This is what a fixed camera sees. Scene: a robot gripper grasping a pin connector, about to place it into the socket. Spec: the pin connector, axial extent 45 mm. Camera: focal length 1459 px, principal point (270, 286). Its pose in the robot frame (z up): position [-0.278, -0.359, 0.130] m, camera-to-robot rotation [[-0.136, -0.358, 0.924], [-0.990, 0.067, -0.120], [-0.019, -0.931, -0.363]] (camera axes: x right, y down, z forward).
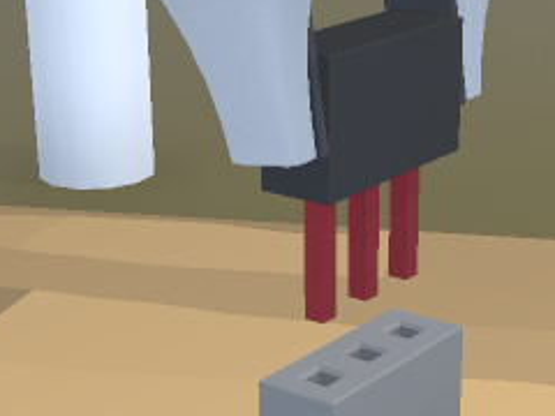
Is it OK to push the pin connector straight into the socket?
Yes. It's lined up and straight, so guide it straight in.

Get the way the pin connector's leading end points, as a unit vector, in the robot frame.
[0.00, 0.00, -1.00]

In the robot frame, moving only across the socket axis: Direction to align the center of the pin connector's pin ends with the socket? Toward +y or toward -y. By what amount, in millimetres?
0.2 mm -y

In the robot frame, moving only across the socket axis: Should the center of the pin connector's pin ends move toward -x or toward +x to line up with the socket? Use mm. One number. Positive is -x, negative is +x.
0.3

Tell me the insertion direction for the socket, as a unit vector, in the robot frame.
[0.00, 0.00, -1.00]
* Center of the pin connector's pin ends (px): (363, 295)
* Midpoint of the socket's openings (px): (364, 351)
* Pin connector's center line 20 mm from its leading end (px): (364, 181)
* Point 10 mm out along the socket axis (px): (364, 297)
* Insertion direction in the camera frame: [0.02, 0.93, 0.36]
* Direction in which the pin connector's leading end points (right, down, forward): [0.02, 0.93, 0.37]
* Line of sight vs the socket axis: 66.1°
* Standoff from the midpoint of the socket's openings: 10.2 mm
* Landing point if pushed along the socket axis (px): (362, 351)
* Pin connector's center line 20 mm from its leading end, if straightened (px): (363, 181)
